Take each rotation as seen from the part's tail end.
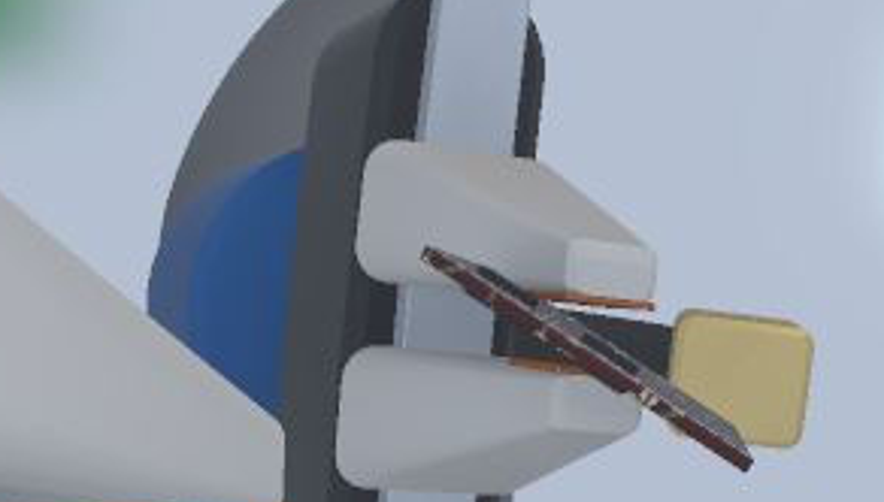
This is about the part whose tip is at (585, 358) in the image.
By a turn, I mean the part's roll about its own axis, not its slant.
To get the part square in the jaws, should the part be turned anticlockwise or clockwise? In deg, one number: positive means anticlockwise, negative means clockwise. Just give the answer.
-27.3
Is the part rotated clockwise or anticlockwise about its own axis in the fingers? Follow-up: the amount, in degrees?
Anticlockwise, 27.3°
